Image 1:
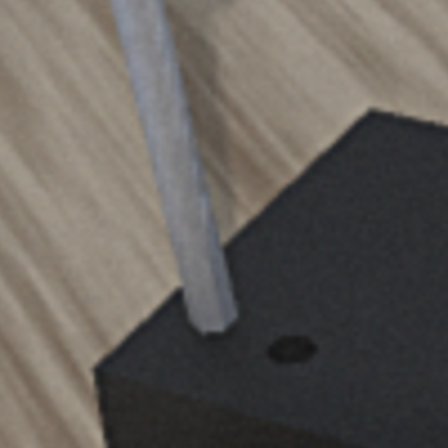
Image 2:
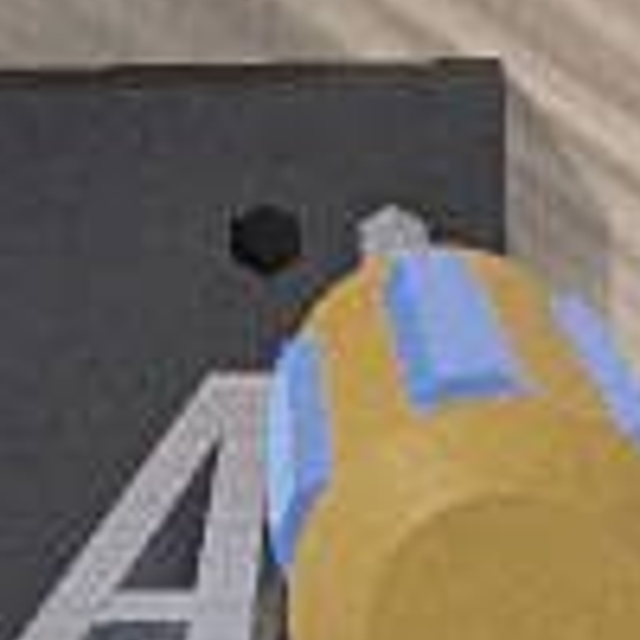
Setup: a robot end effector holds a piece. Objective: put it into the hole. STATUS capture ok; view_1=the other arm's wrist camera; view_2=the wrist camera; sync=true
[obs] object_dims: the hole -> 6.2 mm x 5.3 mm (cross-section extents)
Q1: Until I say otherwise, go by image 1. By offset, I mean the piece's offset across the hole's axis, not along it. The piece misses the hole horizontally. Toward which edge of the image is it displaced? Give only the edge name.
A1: left

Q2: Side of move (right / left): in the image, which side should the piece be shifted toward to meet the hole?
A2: Right

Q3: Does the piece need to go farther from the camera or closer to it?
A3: Closer to the camera, by 6 mm.

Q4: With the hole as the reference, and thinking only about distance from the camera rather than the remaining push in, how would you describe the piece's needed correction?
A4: Closer to the camera

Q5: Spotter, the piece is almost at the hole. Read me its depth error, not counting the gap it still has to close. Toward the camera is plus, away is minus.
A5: -6 mm

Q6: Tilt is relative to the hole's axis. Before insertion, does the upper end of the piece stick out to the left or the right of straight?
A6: left

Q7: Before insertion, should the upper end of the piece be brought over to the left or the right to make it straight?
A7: right

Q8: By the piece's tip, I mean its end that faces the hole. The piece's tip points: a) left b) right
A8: b
